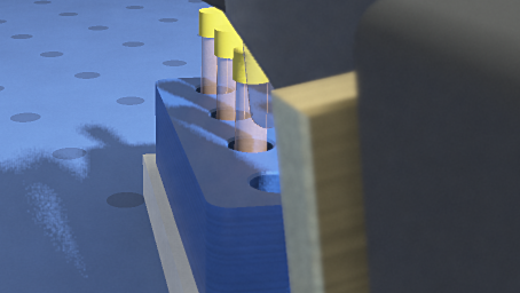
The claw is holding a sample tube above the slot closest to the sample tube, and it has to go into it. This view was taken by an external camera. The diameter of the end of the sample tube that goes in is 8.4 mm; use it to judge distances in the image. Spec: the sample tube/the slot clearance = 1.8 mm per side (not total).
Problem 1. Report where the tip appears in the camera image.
[269, 126]
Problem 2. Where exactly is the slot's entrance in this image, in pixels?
[275, 181]
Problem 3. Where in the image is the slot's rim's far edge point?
[275, 171]
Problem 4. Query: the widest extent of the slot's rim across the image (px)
51
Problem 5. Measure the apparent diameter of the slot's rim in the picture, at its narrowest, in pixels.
19
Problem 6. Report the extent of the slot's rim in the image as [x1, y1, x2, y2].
[249, 171, 300, 191]
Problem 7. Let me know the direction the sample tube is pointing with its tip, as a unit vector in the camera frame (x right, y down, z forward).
[0.13, 0.94, 0.31]
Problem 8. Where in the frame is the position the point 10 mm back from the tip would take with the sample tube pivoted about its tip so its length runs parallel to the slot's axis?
[270, 86]
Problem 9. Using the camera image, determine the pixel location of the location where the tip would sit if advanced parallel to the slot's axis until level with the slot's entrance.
[267, 176]
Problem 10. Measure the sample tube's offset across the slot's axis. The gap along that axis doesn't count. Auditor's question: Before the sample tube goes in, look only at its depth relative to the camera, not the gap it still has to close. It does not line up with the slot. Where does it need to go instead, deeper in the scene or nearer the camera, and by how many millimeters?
Nearer the camera, 3 mm
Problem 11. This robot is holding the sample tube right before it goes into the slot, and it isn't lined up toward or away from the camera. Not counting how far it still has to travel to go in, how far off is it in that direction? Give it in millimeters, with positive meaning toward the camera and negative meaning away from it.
-3 mm
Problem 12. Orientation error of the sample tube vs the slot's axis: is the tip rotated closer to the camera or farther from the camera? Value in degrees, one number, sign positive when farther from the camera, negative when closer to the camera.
3
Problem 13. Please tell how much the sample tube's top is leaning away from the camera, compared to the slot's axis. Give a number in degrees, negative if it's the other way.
-3
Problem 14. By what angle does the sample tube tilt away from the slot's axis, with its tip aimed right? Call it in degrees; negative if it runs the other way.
7
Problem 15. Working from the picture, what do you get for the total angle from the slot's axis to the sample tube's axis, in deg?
8
